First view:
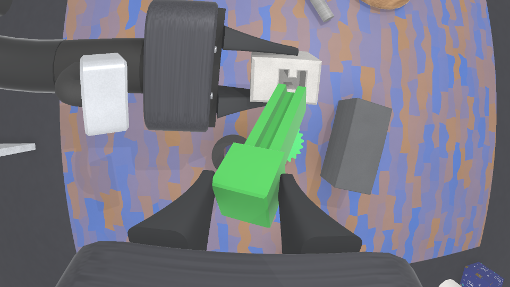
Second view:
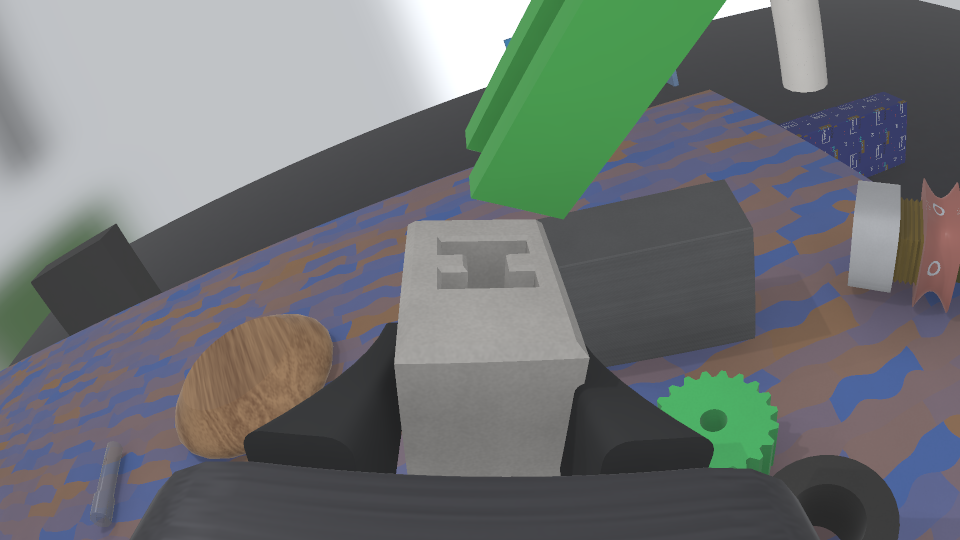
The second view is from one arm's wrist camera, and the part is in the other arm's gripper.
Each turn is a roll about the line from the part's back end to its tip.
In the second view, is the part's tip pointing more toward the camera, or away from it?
Away
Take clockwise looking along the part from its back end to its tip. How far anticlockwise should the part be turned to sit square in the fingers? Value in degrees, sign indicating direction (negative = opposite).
-9
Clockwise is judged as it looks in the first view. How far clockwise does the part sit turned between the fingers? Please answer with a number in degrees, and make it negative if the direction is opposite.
-9
